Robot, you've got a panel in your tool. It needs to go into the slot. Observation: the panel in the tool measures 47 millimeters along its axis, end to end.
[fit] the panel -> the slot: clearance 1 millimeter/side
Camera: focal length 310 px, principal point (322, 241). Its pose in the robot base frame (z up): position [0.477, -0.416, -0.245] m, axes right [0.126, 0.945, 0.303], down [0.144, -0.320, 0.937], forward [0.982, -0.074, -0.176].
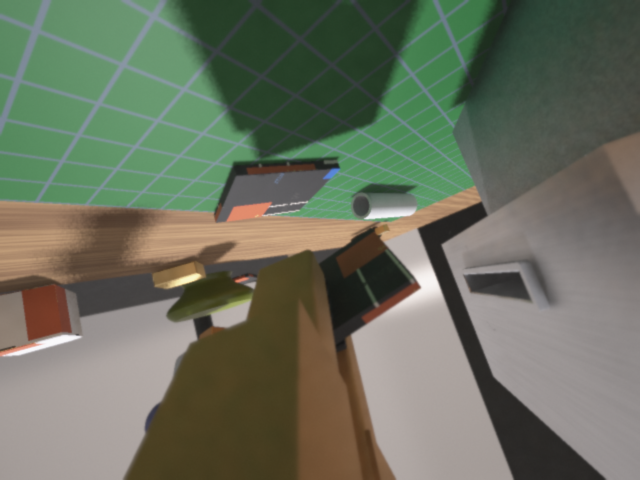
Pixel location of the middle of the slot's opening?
(488, 284)

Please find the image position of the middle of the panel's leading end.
(391, 251)

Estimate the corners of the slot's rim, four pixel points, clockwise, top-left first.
(463, 274), (518, 271), (531, 301), (470, 292)

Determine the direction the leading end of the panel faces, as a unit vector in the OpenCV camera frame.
[0.81, -0.57, -0.10]

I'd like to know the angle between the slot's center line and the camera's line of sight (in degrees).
75°

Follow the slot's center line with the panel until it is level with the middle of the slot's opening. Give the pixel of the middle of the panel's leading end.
(454, 230)

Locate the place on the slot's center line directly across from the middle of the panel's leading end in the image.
(413, 307)

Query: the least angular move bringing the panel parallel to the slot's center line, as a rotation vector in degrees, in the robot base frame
[16, 1, 0]

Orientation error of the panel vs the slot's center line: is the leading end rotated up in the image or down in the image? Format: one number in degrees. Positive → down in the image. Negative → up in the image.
-16

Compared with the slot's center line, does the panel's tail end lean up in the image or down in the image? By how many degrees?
Down, 16°

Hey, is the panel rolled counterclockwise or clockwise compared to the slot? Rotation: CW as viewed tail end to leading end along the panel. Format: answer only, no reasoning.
Clockwise

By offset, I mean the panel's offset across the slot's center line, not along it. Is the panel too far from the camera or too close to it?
Too far from the camera, by 11.8 mm.

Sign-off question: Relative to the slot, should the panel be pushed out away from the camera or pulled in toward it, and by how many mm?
In toward the camera, 11.8 mm

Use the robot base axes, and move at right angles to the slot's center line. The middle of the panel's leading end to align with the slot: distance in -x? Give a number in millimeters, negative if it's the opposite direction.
11.9

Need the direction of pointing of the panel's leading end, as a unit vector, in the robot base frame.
[-0.08, 0.96, -0.27]

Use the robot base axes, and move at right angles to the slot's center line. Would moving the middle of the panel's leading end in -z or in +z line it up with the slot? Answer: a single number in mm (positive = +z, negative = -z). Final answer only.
18.1
